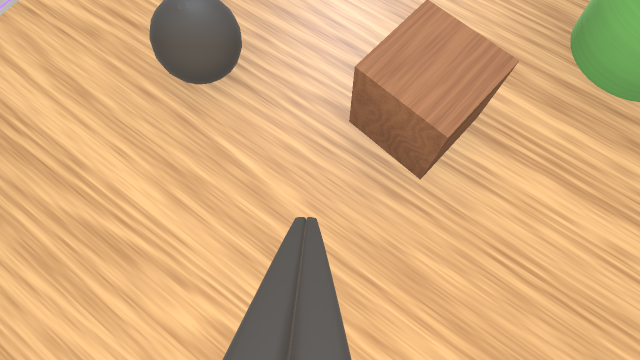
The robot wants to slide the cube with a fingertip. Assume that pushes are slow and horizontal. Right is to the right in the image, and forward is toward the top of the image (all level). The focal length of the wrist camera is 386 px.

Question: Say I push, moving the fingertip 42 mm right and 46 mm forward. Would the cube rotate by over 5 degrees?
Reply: No

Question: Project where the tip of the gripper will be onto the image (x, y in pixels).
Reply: (404, 118)
